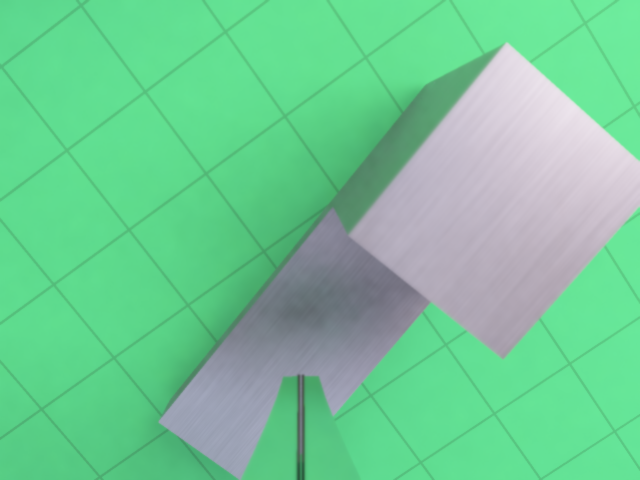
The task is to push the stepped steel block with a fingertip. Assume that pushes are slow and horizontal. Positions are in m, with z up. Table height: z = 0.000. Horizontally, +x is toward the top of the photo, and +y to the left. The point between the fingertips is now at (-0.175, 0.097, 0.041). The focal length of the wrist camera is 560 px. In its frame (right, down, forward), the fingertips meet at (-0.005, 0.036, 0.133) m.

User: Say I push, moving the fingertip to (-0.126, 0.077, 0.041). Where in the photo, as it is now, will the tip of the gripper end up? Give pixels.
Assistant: (389, 186)

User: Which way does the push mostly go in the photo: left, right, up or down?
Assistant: up

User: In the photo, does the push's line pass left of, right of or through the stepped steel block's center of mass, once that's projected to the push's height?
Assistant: Left of it

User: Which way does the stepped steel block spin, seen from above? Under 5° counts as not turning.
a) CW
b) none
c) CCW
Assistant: a

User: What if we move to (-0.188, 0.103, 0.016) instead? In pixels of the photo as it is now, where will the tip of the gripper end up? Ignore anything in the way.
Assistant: (281, 399)

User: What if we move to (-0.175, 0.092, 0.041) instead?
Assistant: (320, 391)
